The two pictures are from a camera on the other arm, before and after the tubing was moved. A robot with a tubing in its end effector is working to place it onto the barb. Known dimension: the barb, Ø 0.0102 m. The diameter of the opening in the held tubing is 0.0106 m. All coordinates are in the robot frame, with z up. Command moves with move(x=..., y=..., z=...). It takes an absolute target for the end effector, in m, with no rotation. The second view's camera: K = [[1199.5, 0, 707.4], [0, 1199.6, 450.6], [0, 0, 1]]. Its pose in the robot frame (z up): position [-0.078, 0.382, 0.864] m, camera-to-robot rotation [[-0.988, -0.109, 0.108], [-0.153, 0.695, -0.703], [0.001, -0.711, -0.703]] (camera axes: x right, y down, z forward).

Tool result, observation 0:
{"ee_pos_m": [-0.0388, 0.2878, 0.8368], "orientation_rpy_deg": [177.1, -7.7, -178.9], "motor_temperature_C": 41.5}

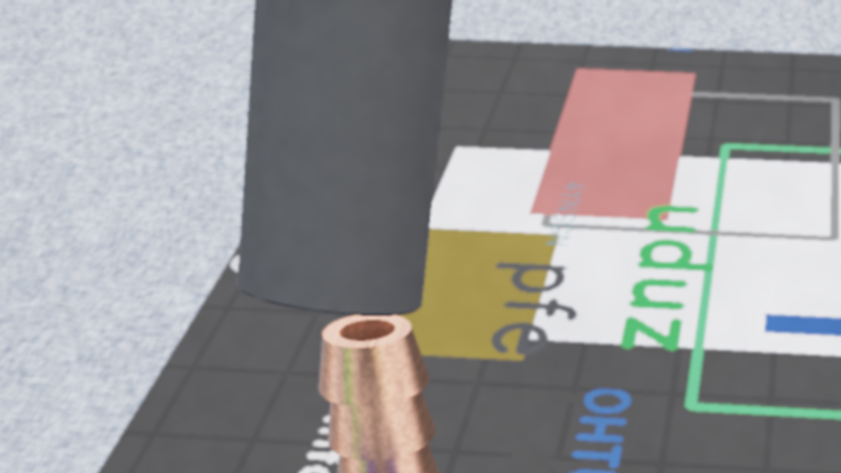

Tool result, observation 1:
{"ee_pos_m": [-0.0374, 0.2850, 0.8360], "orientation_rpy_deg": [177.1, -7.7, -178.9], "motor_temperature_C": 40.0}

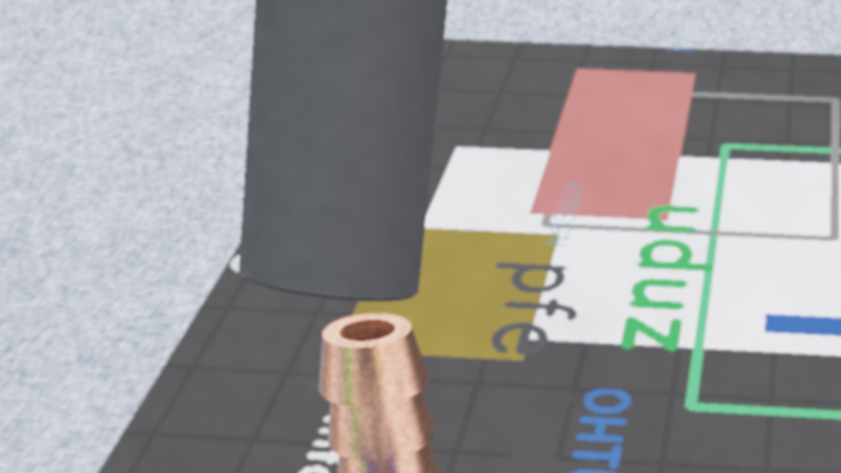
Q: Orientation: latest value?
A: [177.1, -7.7, -178.9]
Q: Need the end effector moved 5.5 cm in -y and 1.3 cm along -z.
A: move(x=-0.0374, y=0.2300, z=0.8230)
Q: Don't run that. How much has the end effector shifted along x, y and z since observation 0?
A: [0.0014, -0.0028, -0.0008]
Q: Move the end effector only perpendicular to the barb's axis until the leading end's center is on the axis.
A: move(x=-0.0371, y=0.2789, z=0.8343)
